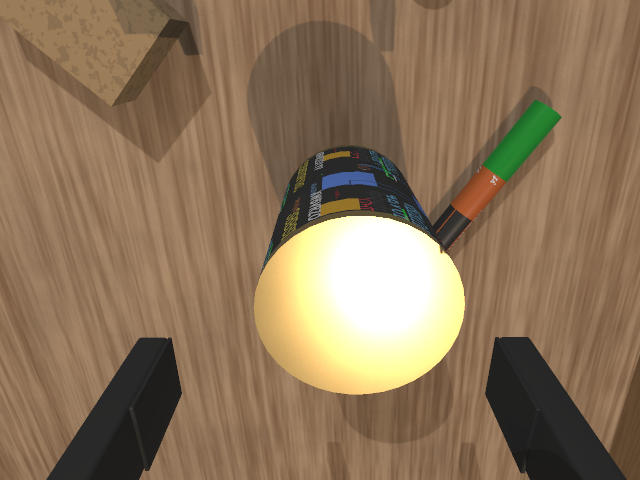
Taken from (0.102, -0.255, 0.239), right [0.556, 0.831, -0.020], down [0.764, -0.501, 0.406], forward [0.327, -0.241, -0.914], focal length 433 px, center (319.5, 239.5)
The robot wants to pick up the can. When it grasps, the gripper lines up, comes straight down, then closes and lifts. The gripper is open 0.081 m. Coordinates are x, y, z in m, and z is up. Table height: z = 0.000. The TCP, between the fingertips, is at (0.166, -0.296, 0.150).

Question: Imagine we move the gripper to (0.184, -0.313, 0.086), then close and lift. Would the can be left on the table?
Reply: Yes
